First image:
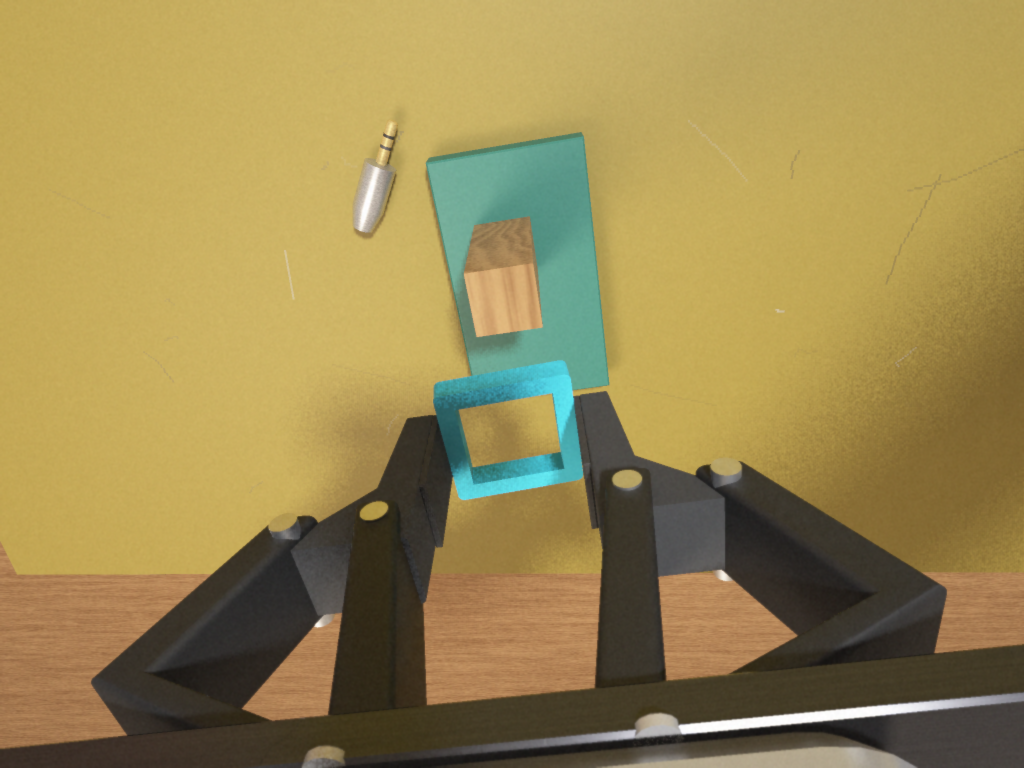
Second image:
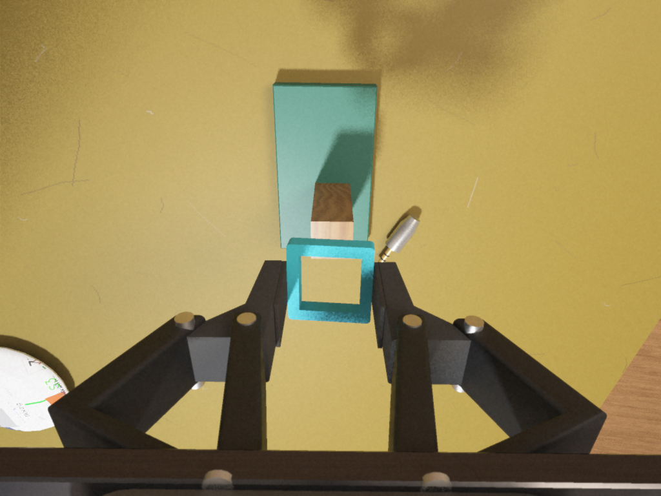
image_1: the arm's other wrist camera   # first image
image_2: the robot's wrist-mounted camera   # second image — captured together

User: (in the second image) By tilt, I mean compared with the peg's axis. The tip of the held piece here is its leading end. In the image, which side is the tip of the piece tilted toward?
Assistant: Right

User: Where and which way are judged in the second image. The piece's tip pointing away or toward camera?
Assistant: away

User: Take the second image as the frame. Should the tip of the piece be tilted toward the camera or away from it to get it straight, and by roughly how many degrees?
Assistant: Toward the camera, 5°

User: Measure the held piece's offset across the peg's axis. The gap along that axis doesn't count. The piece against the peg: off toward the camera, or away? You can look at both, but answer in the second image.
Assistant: toward the camera
